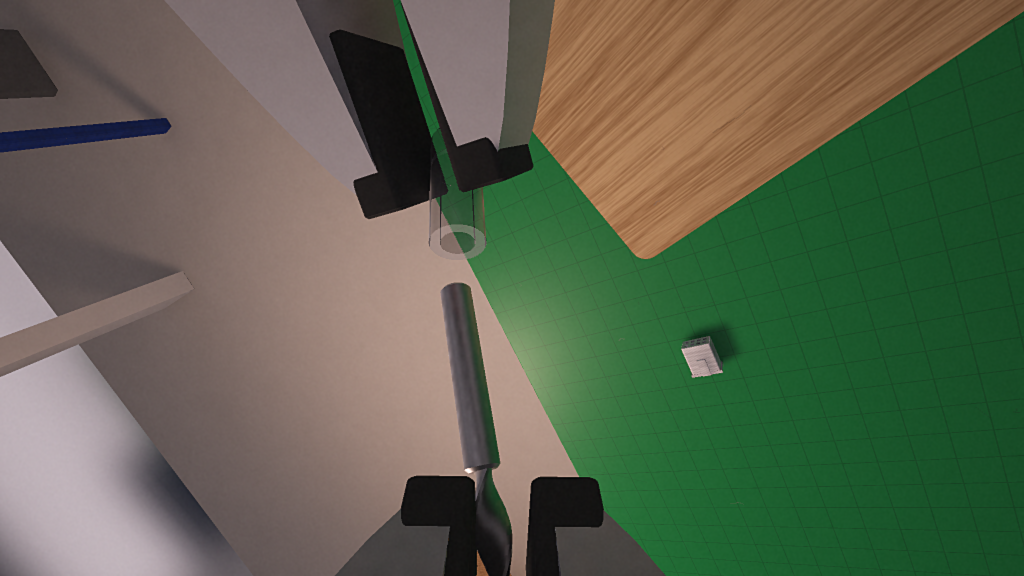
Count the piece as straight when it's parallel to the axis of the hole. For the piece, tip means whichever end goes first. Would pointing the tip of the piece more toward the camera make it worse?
Yes
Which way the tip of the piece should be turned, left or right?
It should be turned to the right.
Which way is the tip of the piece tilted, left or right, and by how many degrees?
Left, 7 degrees
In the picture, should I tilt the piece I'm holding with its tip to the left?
No
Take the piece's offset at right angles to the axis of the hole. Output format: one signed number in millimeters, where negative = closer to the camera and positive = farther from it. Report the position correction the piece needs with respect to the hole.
-3.1
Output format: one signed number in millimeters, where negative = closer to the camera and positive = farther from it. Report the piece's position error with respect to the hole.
3.1
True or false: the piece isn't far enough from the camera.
False
